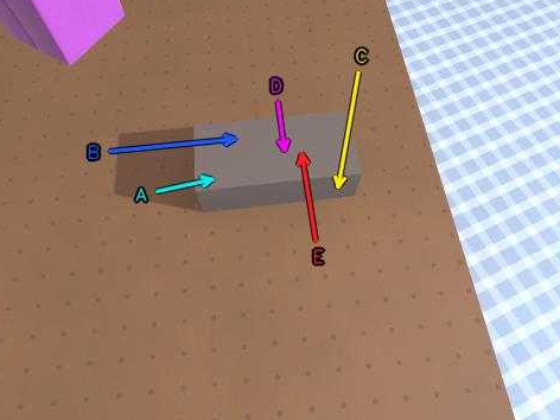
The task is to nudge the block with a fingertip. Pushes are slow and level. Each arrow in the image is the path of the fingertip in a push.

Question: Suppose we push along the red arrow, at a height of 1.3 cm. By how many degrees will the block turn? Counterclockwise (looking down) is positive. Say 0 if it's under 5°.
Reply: 40
